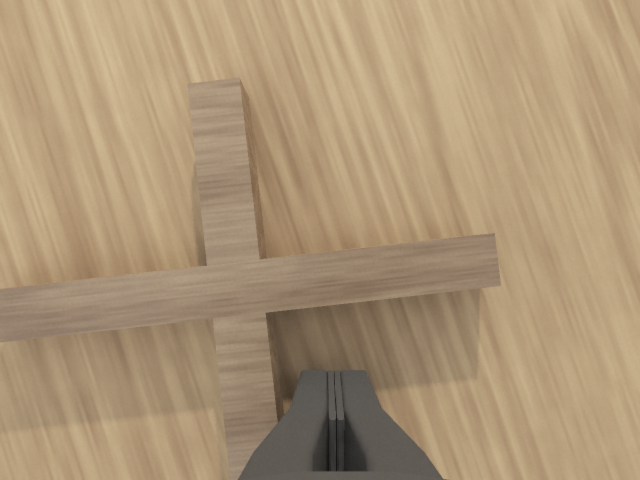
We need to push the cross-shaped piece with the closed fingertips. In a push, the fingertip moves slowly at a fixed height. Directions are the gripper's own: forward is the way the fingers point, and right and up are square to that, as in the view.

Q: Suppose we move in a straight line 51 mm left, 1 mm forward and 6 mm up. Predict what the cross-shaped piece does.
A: It slides, and turns clockwise by about 35° (seen from above).
